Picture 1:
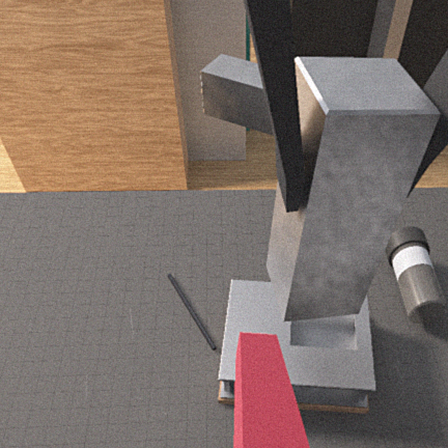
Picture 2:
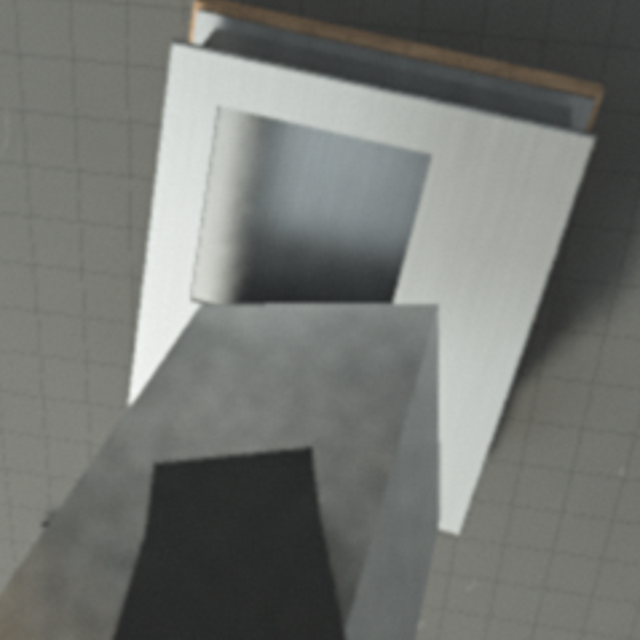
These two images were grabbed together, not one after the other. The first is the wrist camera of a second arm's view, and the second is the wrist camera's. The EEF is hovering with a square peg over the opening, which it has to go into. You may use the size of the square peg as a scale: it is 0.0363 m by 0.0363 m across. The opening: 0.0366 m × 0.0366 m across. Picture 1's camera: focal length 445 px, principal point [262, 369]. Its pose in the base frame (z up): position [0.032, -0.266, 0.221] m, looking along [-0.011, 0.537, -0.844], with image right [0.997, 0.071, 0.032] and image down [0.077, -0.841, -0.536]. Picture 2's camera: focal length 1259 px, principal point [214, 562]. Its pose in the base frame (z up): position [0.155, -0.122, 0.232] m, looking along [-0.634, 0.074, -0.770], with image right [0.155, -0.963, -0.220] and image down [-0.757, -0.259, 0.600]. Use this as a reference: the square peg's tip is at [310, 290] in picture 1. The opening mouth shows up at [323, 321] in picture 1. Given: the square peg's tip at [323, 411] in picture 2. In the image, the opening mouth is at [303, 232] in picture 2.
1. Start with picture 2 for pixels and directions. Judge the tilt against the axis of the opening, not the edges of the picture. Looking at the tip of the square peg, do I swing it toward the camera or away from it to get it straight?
Toward
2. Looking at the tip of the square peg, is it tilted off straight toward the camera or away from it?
Away
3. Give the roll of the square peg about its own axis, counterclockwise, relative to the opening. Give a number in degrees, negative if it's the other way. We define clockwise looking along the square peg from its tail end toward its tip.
15
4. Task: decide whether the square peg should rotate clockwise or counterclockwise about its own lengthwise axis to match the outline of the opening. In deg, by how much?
Clockwise, 15°
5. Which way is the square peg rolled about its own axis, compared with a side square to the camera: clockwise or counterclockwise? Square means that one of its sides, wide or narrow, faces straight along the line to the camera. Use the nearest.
Counterclockwise
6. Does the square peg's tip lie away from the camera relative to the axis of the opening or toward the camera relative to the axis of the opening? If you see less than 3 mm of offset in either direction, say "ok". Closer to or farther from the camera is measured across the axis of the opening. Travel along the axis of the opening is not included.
Away
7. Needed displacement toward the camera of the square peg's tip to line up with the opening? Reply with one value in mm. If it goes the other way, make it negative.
10.2
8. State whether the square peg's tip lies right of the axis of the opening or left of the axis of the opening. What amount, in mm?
Right, 13.0 mm
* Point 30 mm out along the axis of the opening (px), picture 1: [331, 284]
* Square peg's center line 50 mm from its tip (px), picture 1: [334, 199]
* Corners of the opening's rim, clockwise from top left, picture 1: [291, 294], [353, 298], [357, 349], [289, 345]
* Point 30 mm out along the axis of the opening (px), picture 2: [272, 309]
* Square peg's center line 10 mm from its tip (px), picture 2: [311, 441]
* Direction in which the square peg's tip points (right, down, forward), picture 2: [0.25, -0.54, 0.80]
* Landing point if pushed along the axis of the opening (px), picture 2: [355, 307]
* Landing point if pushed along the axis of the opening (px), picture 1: [302, 336]
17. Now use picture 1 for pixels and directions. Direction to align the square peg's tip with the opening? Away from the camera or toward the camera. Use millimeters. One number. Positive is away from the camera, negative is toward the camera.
13.5
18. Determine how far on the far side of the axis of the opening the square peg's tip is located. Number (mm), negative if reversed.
-13.5
